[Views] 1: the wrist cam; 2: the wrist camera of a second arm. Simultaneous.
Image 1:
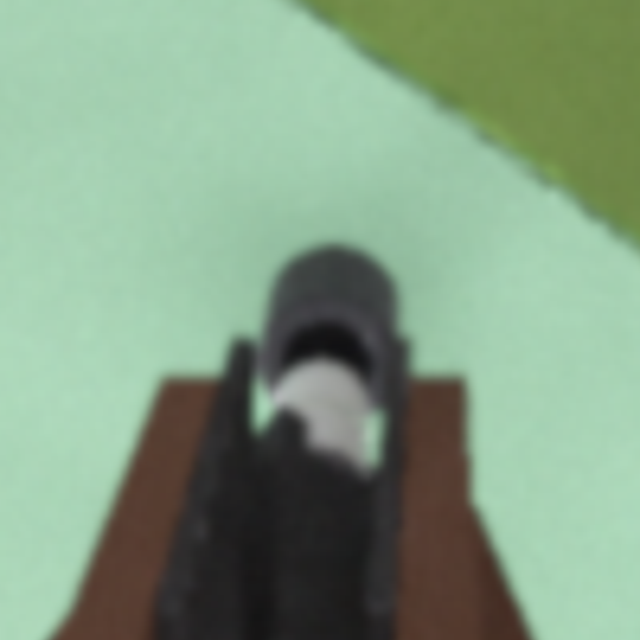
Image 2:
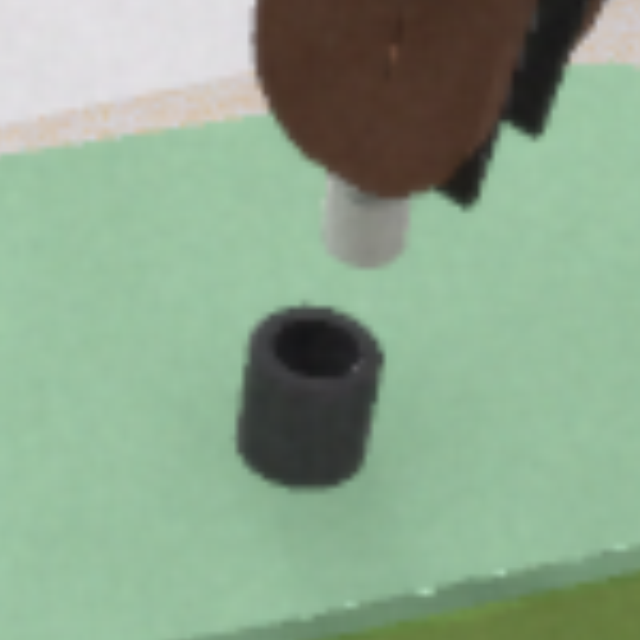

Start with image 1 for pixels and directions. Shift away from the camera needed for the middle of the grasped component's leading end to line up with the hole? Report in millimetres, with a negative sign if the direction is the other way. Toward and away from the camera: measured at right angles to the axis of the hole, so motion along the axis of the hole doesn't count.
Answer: 2.2
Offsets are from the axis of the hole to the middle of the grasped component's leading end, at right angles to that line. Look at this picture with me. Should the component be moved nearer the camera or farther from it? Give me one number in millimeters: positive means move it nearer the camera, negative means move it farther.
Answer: -2.2 mm
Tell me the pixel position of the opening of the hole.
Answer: [327, 364]
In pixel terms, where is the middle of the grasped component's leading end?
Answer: [320, 405]
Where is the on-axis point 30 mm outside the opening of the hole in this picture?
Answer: [294, 624]
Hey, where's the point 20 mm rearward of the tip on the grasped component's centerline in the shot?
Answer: [315, 585]
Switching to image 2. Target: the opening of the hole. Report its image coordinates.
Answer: [316, 347]
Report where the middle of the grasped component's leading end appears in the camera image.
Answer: [362, 240]
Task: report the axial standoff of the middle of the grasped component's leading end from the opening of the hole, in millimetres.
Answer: 10.0 mm
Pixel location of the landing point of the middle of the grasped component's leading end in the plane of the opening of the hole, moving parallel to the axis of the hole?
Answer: [341, 362]
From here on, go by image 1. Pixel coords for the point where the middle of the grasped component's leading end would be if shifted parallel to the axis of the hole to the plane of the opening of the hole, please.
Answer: [329, 333]
